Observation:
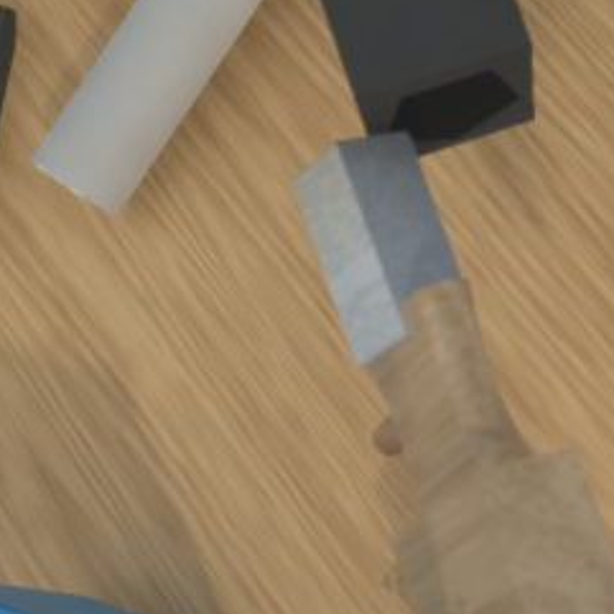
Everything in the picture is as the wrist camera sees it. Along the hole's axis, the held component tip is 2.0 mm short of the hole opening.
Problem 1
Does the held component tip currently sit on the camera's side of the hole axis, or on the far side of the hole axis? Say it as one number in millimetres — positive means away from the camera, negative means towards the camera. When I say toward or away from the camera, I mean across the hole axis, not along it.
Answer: -0.4
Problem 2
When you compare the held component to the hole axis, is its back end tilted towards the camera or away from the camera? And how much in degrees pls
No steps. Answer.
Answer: Away, 1°
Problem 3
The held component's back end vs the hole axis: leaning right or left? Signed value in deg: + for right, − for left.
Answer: 1
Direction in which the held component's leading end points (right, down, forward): [-0.35, -0.93, 0.14]
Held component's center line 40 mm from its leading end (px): (490, 531)
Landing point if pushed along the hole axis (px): (348, 143)
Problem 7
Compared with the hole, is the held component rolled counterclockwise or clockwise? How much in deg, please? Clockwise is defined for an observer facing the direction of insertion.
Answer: Clockwise, 26°
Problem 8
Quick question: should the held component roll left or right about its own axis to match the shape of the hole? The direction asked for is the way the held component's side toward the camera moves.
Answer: Left
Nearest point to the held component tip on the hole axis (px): (457, 127)
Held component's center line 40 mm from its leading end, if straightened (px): (483, 533)
